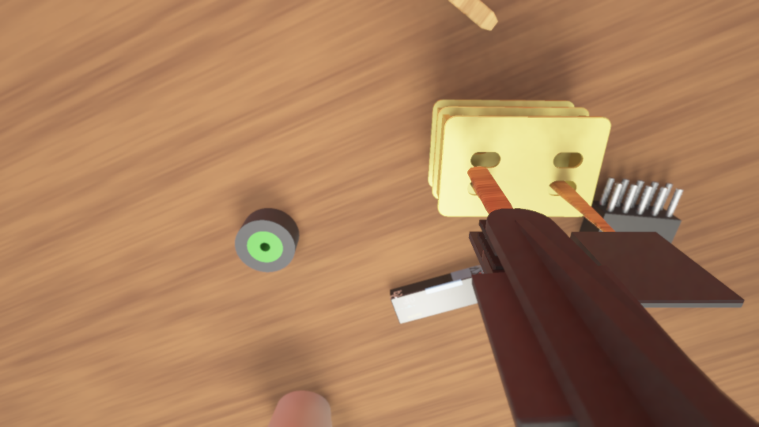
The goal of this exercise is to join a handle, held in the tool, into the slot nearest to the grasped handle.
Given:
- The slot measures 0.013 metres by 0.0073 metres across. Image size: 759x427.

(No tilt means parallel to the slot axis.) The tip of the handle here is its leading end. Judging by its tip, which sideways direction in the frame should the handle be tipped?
Left
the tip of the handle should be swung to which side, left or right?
left
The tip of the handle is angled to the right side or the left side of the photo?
It is angled to the right side.
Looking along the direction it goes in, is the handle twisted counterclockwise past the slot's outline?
Yes.
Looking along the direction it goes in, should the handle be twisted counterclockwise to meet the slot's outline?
No.
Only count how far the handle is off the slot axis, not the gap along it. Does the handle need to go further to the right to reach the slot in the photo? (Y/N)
Y
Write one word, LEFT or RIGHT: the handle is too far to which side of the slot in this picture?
LEFT
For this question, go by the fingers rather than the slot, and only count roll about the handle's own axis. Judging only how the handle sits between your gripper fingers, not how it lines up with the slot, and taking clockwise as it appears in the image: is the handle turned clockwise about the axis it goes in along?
No
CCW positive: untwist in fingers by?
-6°
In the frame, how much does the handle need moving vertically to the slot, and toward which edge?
1.0 mm, toward the bottom edge
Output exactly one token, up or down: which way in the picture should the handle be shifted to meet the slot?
down
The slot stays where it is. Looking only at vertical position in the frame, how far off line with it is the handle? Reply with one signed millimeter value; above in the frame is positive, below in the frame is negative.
+1.0 mm
